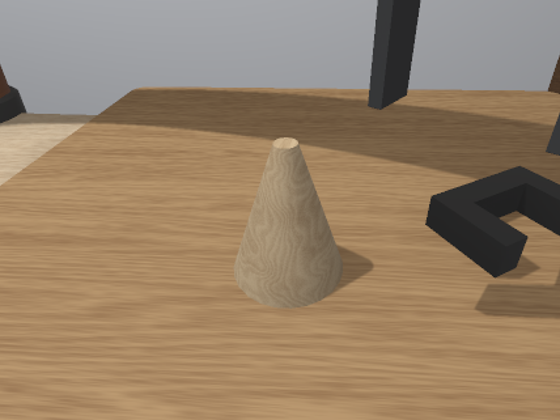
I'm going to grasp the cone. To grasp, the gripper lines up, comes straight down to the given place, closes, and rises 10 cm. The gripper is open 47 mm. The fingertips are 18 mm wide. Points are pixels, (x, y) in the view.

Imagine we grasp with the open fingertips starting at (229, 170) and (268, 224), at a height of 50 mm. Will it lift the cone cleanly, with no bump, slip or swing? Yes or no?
No
